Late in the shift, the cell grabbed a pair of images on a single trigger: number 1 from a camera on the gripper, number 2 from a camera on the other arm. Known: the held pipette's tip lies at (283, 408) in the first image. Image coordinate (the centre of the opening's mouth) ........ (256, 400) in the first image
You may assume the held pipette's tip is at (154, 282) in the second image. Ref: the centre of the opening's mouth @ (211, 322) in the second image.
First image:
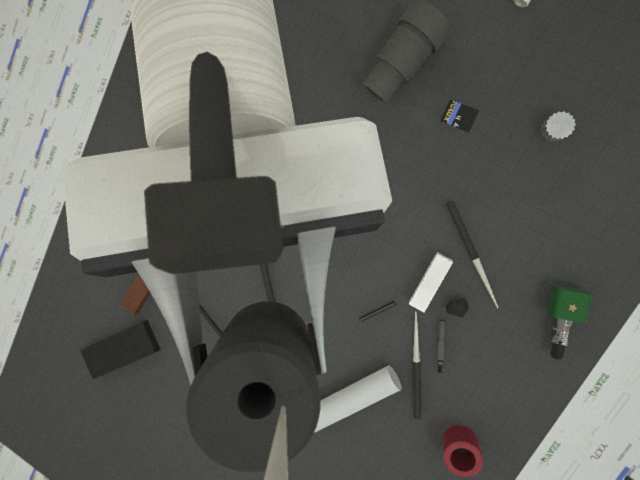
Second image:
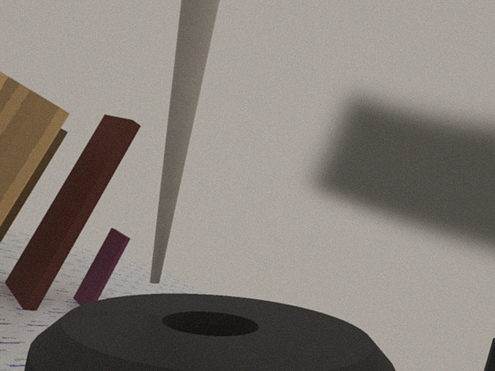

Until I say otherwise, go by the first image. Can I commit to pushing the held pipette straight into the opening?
Not yet. Move the held pipette 9 mm to the left. Then push it straight in.
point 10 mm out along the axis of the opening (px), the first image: (254, 414)
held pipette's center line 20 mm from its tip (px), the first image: (280, 438)
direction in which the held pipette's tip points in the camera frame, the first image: [-0.07, -0.02, 1.00]
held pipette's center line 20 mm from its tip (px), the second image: (176, 146)
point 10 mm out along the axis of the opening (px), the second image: (219, 245)
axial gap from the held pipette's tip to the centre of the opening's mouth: 4 mm
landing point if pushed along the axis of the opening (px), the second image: (150, 312)
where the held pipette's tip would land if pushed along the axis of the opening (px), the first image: (283, 402)
